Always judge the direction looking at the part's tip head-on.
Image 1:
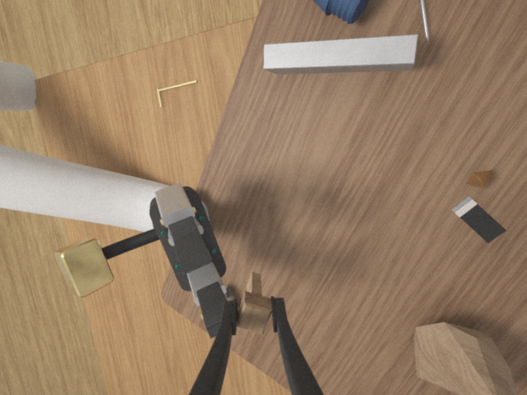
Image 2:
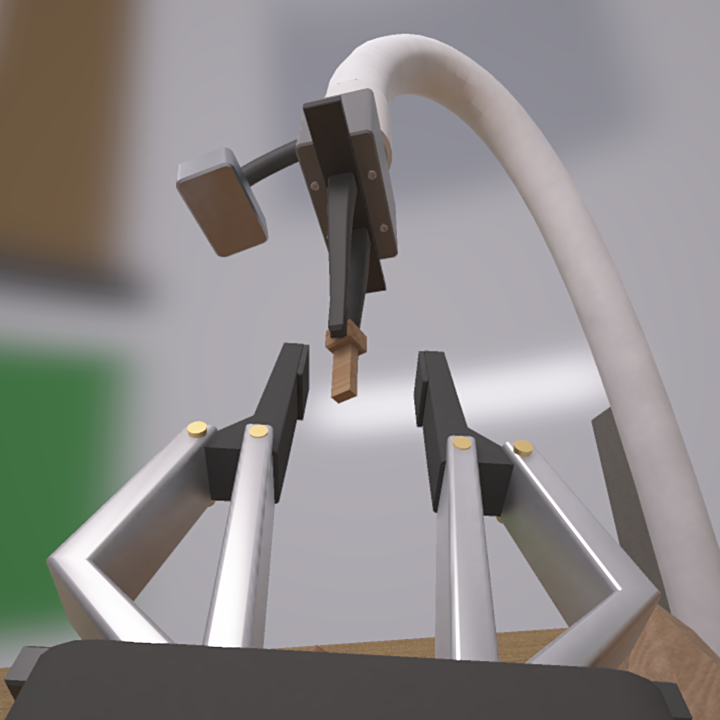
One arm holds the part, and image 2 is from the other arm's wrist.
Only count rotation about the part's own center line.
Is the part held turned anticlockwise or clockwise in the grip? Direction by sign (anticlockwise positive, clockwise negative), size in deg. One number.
22
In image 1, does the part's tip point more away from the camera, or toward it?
away
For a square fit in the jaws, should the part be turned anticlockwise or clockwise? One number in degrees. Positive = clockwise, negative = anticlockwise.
22
